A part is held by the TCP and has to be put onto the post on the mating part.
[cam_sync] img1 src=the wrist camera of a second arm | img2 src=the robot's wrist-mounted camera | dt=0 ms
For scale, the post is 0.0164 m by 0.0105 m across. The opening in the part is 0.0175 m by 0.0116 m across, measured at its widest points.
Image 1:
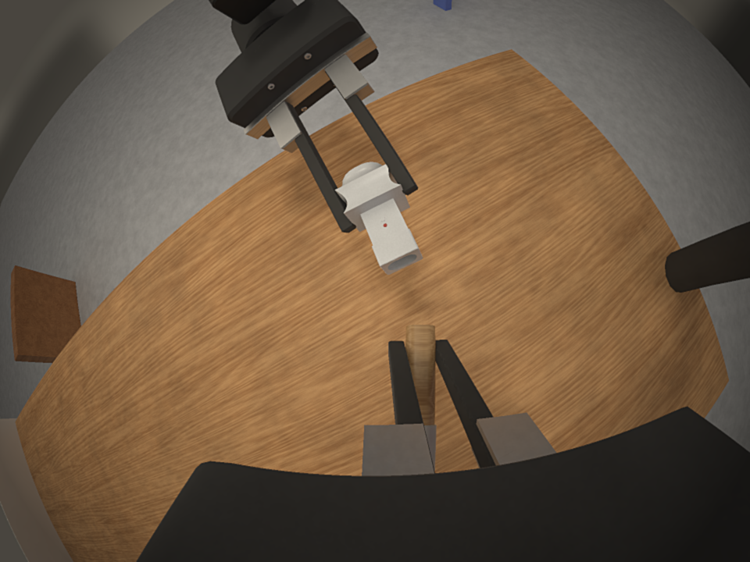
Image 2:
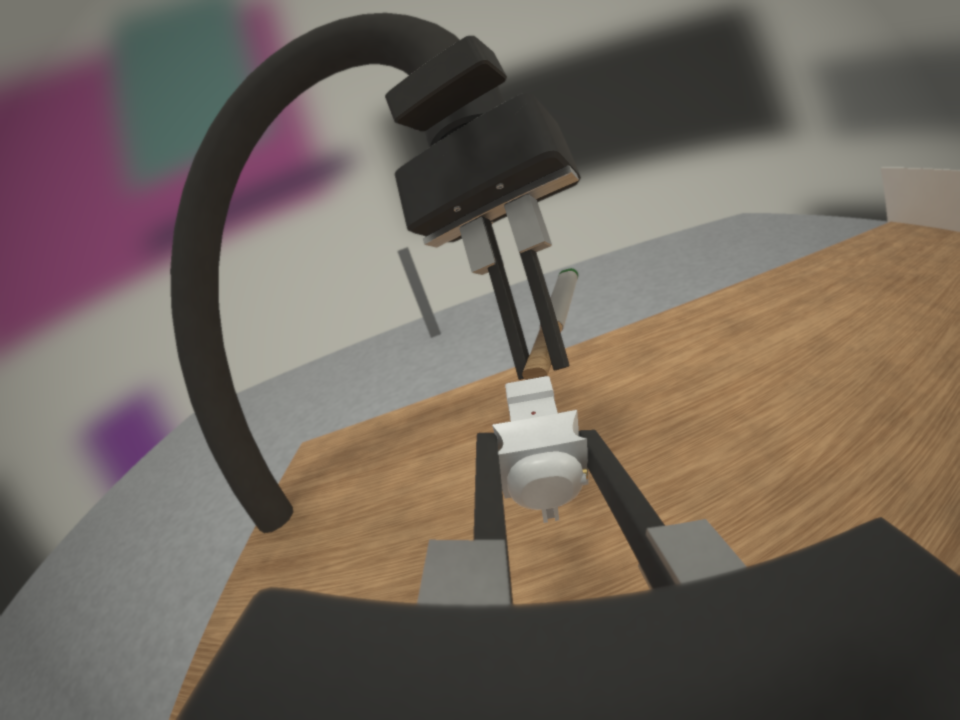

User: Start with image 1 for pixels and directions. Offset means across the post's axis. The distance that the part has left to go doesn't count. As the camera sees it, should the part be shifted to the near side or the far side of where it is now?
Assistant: the far side
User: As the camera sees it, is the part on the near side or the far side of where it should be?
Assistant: the near side
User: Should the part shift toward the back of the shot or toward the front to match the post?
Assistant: Toward the back
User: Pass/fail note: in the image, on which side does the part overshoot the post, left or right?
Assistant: Left
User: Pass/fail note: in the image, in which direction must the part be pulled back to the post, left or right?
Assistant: Right
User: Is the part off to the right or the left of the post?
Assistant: It's off to the left.
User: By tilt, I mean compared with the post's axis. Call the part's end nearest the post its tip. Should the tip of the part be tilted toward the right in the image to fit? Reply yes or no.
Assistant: no
